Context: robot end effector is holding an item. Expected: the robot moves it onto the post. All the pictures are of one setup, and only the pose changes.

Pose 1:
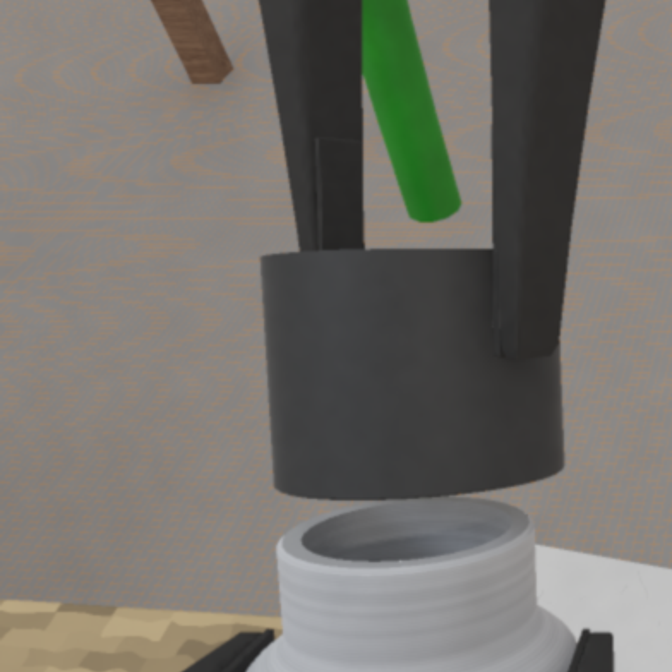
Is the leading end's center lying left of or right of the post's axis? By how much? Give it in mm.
Right, 2 mm

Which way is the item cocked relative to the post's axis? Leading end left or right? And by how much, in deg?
0°
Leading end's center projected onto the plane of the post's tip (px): (427, 523)

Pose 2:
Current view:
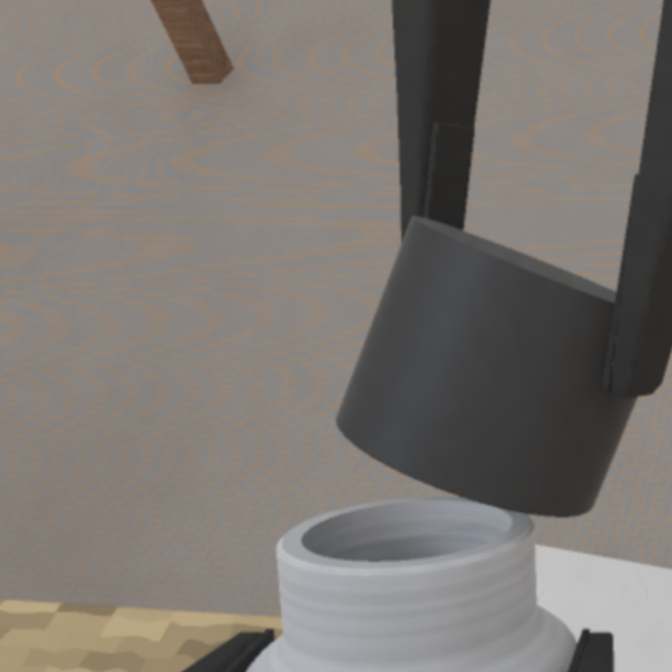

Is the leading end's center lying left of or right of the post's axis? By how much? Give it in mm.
Right, 9 mm

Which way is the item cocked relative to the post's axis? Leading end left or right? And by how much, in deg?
Left, 23°
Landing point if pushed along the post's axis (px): (471, 510)

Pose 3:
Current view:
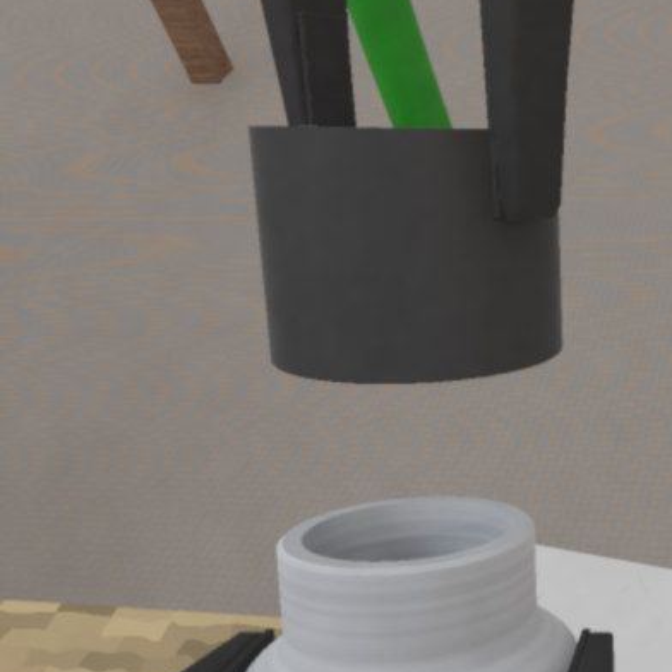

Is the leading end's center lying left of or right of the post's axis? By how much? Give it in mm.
Right, 3 mm

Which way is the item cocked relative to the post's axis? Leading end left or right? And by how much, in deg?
Right, 1°
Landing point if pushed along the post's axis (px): (430, 518)

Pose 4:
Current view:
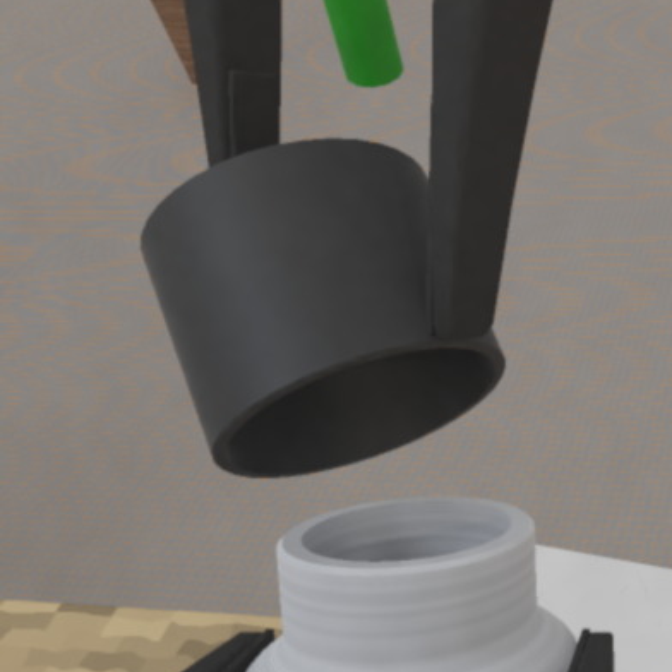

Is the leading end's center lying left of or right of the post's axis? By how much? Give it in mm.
Left, 4 mm

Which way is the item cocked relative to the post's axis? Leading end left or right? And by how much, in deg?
Right, 16°
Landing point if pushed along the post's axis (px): (375, 535)

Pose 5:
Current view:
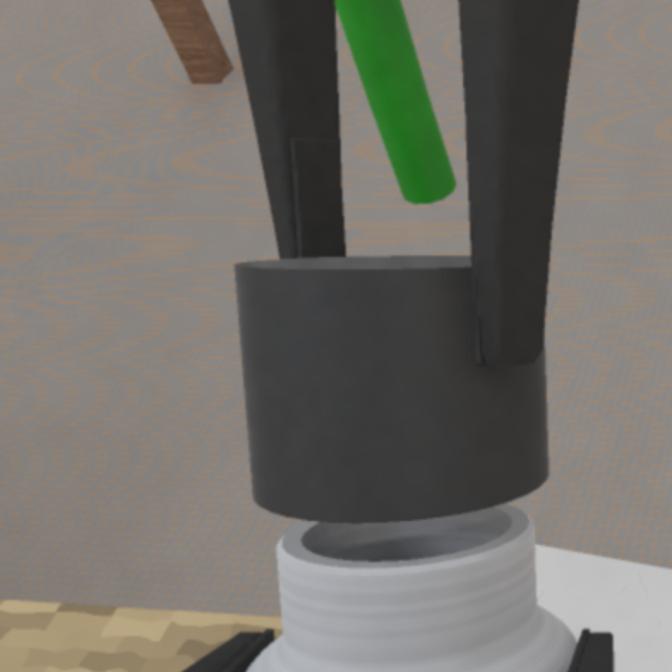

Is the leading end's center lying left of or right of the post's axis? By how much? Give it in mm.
0 mm

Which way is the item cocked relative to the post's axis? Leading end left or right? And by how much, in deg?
0°
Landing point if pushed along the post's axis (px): (409, 528)

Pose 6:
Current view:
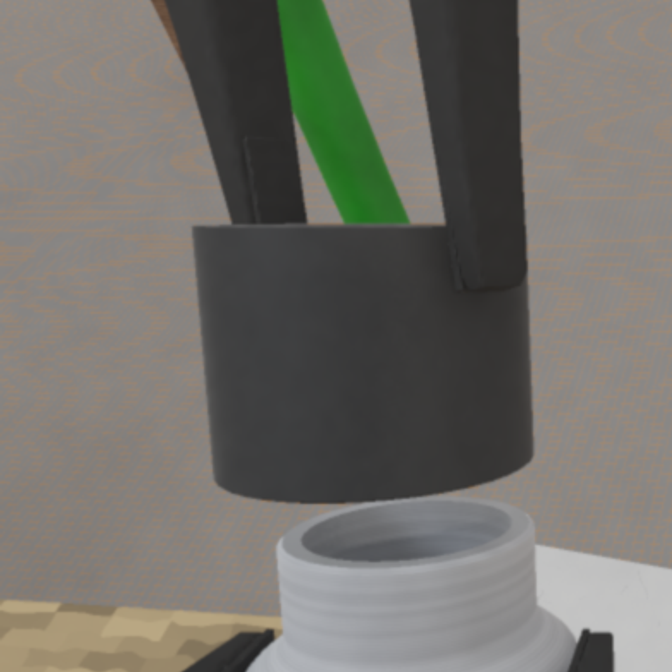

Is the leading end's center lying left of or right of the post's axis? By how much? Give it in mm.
Left, 3 mm

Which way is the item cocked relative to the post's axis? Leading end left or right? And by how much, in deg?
0°
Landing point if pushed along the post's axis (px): (386, 548)

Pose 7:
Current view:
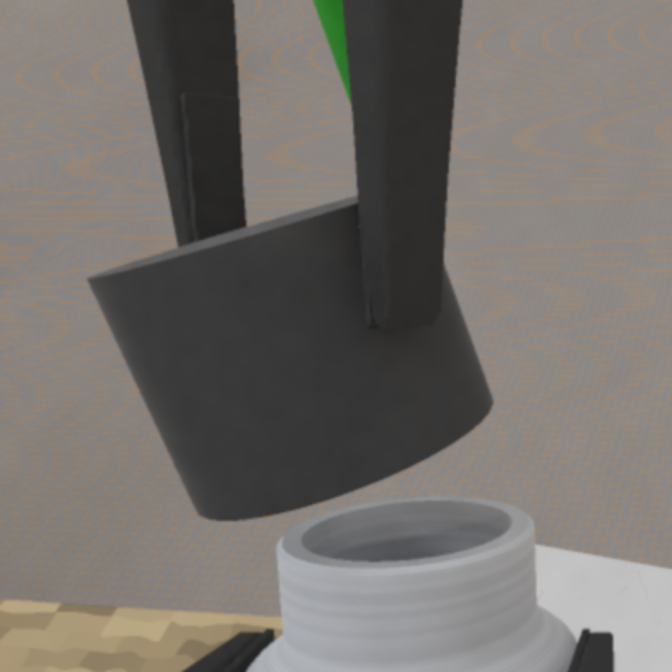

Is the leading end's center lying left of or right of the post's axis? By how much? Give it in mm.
Left, 7 mm

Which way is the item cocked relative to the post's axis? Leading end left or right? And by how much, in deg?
Right, 17°
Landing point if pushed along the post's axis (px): (357, 542)
